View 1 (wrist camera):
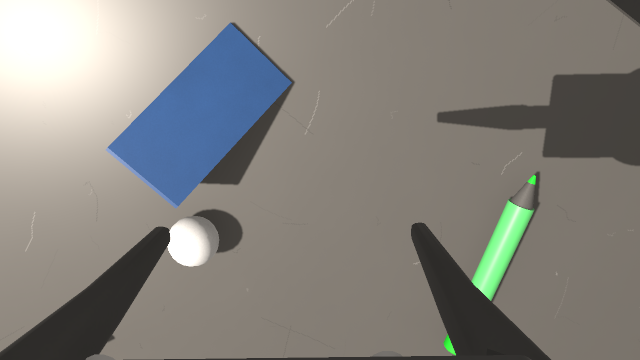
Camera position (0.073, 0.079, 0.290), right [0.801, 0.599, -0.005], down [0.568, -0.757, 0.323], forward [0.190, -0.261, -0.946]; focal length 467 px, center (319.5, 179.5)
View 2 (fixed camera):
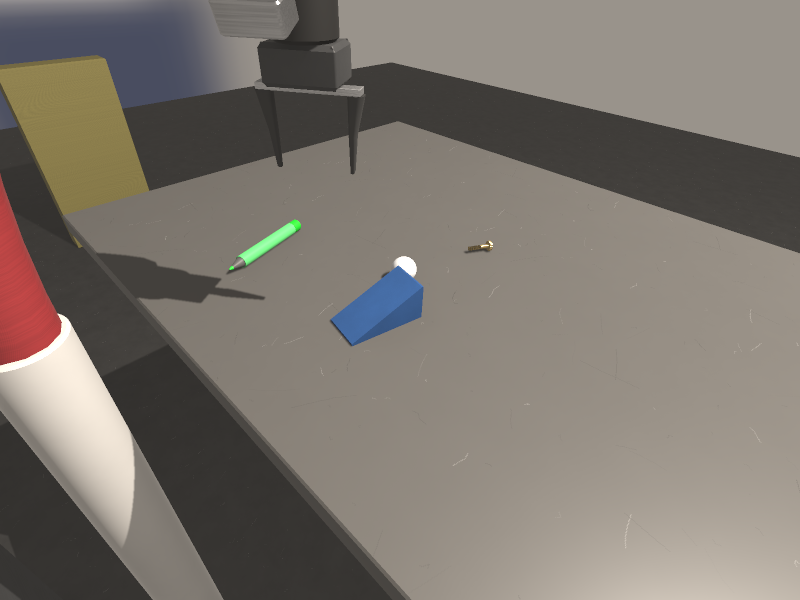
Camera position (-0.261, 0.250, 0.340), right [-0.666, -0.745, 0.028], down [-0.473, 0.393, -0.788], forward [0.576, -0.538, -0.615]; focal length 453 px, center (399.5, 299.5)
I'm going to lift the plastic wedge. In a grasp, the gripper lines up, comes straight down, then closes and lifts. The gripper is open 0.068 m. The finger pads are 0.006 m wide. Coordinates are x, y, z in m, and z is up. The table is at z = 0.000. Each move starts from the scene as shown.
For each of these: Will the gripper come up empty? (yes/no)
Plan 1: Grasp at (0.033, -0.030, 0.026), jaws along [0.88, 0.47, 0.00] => yes
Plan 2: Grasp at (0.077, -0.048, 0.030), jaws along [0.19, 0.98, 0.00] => yes
